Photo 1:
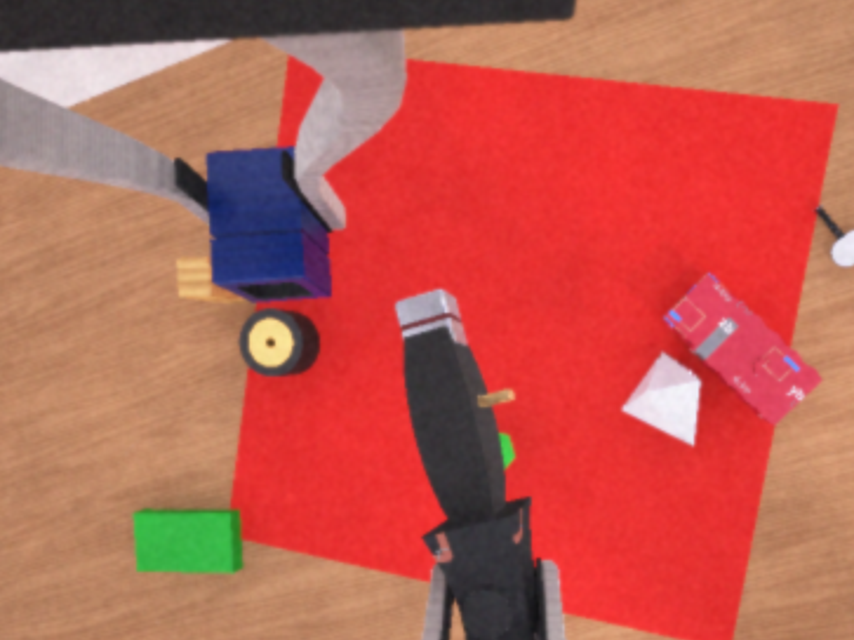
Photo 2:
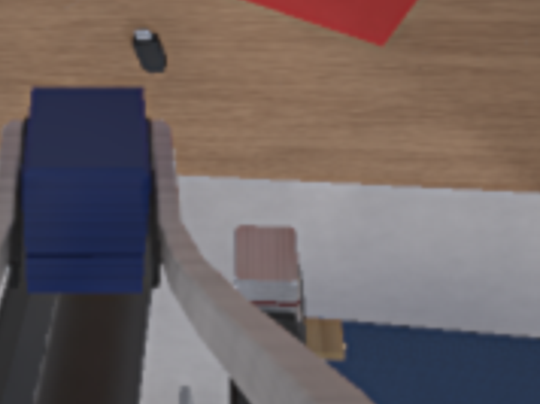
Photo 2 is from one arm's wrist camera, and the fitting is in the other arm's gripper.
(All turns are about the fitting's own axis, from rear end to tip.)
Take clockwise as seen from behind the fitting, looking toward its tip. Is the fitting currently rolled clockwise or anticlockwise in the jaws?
Anticlockwise

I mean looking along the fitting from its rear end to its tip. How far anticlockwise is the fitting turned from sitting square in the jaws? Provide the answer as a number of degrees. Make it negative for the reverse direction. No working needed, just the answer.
11

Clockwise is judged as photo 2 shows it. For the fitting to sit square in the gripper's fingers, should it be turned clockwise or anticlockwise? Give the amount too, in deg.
11° anticlockwise

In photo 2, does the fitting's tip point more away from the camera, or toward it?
Toward

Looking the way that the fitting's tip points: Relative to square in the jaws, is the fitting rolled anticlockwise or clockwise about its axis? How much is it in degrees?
11° anticlockwise
